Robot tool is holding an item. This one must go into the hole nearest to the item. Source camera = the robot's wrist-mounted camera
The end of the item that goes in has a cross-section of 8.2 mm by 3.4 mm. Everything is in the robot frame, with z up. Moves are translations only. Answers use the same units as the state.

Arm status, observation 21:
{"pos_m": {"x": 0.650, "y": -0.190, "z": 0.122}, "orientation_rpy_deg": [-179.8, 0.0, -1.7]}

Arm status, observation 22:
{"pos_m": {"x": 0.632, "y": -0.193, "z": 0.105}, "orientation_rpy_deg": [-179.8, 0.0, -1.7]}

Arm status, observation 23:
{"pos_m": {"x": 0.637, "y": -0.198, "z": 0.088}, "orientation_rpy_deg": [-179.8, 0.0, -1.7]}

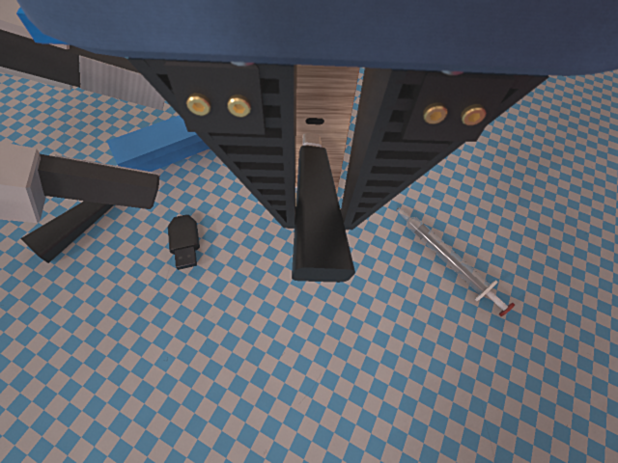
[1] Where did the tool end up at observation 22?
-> {"x": 0.632, "y": -0.193, "z": 0.105}

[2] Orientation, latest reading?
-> [-179.8, 0.0, -1.7]

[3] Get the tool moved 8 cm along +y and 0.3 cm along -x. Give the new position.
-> {"x": 0.634, "y": -0.118, "z": 0.088}
